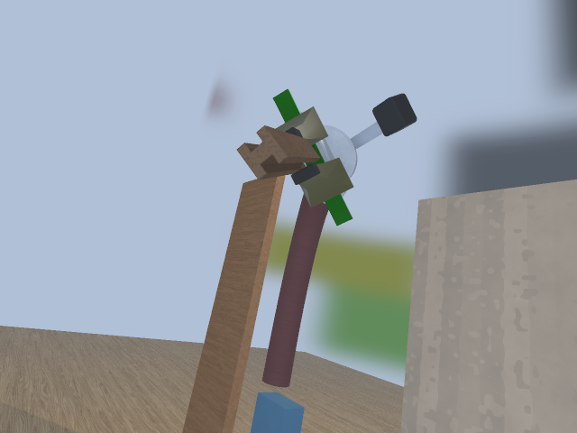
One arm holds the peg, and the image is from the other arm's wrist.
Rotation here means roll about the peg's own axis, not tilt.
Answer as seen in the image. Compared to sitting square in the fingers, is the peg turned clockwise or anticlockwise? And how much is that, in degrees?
10 deg anticlockwise
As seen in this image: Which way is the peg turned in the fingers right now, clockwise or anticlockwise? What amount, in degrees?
10 deg anticlockwise
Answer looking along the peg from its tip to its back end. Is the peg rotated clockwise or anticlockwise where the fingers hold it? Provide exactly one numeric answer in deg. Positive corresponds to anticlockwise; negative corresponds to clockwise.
+10
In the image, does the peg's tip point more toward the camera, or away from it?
Toward
